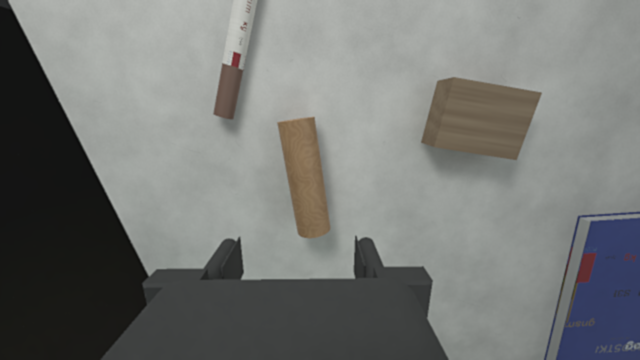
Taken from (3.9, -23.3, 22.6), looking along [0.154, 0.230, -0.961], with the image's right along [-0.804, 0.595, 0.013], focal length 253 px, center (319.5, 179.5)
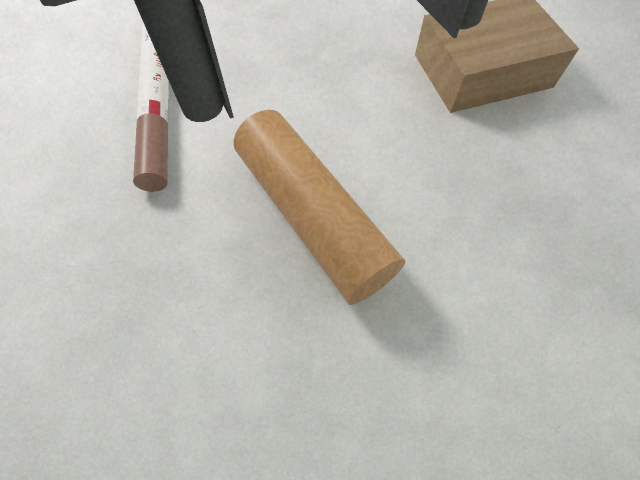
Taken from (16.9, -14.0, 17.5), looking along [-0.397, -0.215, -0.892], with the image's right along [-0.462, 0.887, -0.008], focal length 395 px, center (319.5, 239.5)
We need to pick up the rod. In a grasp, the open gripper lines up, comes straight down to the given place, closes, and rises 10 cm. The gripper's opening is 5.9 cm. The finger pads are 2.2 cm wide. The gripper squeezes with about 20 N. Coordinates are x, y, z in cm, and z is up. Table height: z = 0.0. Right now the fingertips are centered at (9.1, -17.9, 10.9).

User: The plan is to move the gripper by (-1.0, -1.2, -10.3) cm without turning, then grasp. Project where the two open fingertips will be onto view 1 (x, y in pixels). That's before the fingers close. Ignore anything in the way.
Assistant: (273, 175) and (339, 175)

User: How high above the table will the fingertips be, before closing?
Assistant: 0.5 cm

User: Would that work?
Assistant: Yes.

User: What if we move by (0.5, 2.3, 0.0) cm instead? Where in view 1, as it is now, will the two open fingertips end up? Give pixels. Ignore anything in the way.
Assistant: (262, 288) and (369, 287)

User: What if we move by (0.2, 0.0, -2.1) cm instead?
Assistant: (249, 236) and (346, 236)

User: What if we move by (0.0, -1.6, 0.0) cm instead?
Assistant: (221, 232) and (336, 231)

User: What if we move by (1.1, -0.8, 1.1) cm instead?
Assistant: (206, 267) and (328, 266)
